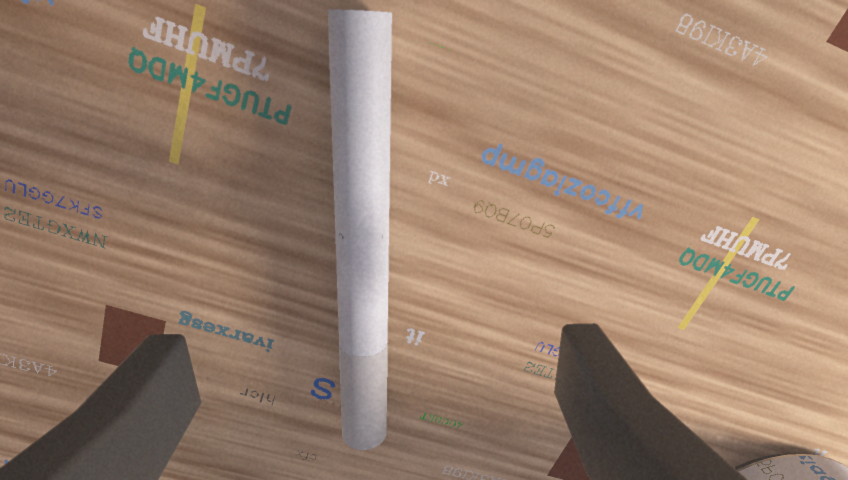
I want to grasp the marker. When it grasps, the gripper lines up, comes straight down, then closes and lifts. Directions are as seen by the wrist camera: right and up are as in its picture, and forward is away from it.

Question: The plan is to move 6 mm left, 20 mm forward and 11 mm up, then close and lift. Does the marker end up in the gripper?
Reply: No
